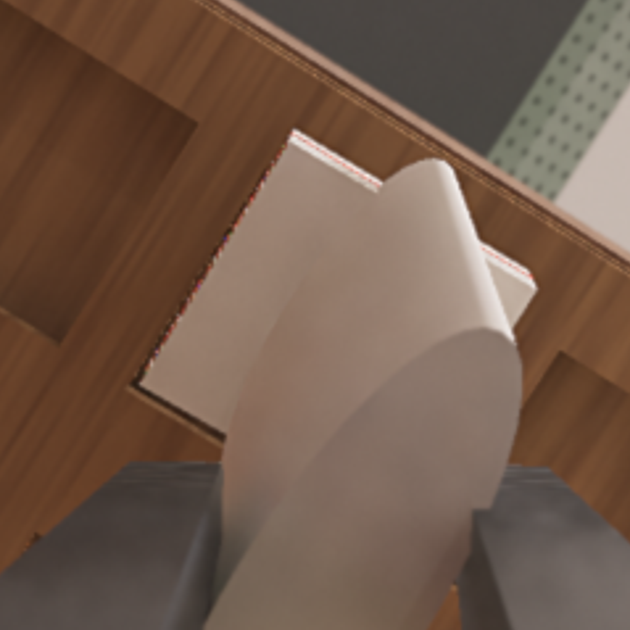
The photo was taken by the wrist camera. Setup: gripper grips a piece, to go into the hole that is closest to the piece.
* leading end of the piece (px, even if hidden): (340,313)
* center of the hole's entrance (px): (310,349)
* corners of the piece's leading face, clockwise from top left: (296,136), (517,270), (382,483), (160,356)
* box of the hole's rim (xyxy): [125, 165, 494, 528]
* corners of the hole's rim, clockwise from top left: (267,165), (494,308), (351,528), (125,389)
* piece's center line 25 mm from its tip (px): (338,385)
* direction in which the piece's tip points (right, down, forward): [-0.08, -0.15, 0.98]
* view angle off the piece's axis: 14°

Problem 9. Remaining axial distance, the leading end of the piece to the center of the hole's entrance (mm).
Hard to tell when looking along the axis: roughly 0 to 18 mm. A look from the side would settle it.
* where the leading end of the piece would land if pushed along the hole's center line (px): (345,295)

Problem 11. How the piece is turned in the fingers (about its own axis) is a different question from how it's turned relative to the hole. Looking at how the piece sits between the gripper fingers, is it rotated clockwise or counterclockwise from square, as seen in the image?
Clockwise

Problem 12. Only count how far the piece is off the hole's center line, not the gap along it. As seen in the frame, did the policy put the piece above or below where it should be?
Above

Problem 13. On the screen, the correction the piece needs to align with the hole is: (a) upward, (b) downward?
(b) downward

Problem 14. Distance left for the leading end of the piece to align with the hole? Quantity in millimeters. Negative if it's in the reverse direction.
3.6

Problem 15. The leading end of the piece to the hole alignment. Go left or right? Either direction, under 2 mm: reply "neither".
left

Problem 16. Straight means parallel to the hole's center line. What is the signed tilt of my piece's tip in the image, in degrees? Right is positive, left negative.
-3°

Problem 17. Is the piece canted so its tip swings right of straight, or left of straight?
Left

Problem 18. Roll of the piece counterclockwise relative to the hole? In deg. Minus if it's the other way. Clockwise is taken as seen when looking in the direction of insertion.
1

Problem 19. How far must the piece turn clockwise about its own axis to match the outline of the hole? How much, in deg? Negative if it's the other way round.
1

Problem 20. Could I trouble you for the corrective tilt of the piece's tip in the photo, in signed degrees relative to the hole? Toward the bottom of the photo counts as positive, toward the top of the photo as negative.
+3°
